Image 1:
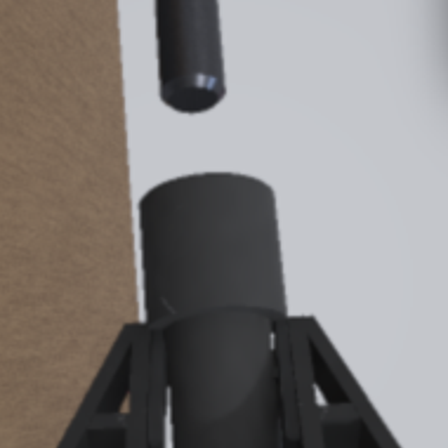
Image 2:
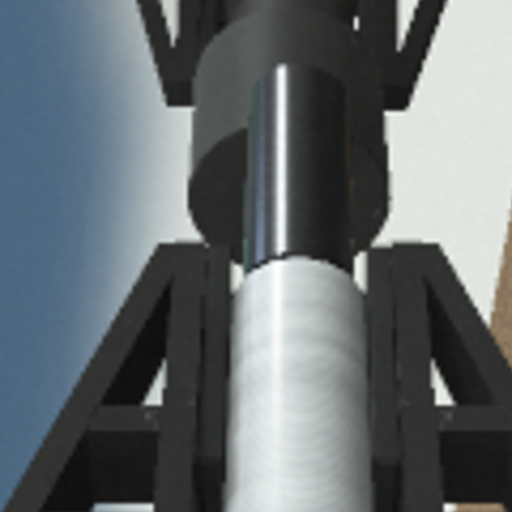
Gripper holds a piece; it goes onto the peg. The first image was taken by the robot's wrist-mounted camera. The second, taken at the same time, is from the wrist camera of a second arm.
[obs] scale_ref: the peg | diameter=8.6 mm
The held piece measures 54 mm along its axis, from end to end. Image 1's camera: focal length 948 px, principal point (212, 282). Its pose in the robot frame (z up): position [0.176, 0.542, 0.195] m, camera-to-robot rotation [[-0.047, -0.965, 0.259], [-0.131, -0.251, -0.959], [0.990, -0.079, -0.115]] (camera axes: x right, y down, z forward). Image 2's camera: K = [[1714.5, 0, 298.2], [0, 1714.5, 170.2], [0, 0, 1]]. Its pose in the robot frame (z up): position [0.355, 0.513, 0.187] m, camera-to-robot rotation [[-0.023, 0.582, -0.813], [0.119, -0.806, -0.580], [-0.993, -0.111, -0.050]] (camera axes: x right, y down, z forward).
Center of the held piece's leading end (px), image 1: (206, 200)
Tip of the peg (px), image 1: (193, 100)
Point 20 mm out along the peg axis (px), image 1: (203, 243)
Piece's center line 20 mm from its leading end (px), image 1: (217, 334)
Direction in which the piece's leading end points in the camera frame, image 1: [-0.08, -0.95, 0.32]
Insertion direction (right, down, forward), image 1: [-0.07, -0.93, 0.36]
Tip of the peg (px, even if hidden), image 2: (298, 96)
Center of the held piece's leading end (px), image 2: (289, 202)
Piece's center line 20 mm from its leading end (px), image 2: (288, 80)
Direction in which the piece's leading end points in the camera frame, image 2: [0.01, 0.63, -0.78]
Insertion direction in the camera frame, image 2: [0.00, 0.66, -0.75]
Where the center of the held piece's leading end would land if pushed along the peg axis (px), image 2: (289, 243)
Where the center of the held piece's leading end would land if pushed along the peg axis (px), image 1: (204, 165)
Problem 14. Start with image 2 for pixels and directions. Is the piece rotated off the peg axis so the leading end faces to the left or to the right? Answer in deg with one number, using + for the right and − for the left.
1
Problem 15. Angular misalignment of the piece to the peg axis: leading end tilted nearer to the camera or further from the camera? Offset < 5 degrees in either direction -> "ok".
ok
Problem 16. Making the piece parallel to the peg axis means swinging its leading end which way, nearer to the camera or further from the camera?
Further
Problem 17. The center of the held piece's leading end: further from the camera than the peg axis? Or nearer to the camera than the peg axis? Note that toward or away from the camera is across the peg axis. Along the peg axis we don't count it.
Further
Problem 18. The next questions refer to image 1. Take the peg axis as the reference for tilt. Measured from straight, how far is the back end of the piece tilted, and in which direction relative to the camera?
2°, away from the camera
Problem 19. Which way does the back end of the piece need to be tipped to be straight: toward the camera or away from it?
The back end needs to be tipped toward the camera.
